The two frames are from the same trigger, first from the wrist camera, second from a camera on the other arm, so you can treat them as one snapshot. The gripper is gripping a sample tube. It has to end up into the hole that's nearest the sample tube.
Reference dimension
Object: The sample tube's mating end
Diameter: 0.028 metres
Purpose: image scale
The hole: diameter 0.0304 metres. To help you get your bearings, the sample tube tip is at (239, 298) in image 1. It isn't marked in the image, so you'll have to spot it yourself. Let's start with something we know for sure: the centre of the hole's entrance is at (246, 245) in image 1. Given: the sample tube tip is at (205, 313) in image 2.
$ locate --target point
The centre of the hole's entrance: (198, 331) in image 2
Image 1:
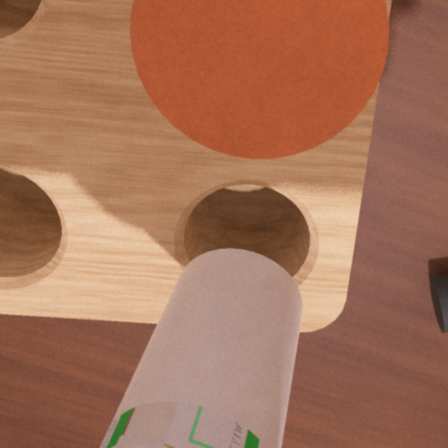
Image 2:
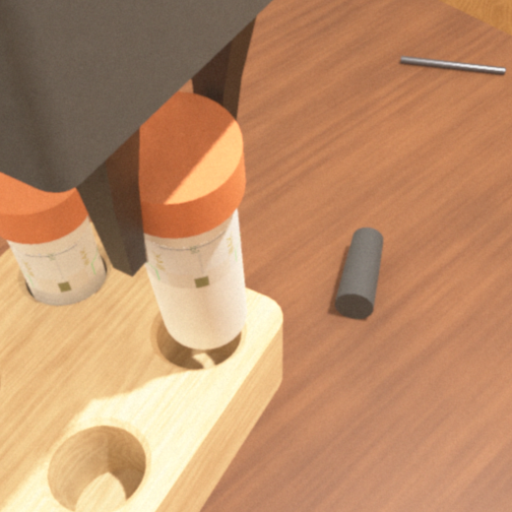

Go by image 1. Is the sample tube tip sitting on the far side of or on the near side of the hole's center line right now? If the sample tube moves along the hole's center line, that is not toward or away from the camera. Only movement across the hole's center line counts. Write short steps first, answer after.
Image 1: tip at (239, 298), hole at (246, 245)
Image 2: tip at (205, 313), hole at (198, 331)
Let g be the gap along the axis, d the offset away from image 1's camera, and s the offset to the right in image 1
s ≈ -0.6 mm
In image 1 it looks 11.5 mm out along the axis: 0.54 g + 0.84 d = 11.5
In image 2 it looks 5.5 mm out along the axis: 0.61 g - 0.52 d + 0.6 s = 5.5
Solving: g = 13.7 mm, d = 4.9 mm
So: Far side
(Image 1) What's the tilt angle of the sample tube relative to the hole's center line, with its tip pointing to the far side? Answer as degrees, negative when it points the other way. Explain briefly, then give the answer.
Tip at (239, 298)
30 mm back along its center line: (204, 414)
If it were straight, that would be at (230, 407)
The difference has a component of 10.0 px to the far side
At about 4.34 px/mm, that's 10.0 / 4.34 = 2.3 mm
Its back end leans asin(2.3 / 30) = 4° that way, so its tip points to the near side
So: -4
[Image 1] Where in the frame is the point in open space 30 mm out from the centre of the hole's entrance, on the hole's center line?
(239, 331)
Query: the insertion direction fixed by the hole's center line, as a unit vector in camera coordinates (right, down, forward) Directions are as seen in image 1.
[0.00, -0.38, 0.93]
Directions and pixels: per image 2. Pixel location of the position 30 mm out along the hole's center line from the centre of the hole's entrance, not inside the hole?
(189, 274)
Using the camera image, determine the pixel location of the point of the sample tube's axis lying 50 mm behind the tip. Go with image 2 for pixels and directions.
(186, 223)
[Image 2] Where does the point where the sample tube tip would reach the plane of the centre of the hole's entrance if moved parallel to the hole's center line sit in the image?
(209, 337)
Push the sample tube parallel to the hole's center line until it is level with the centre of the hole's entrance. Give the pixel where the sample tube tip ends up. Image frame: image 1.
(242, 262)
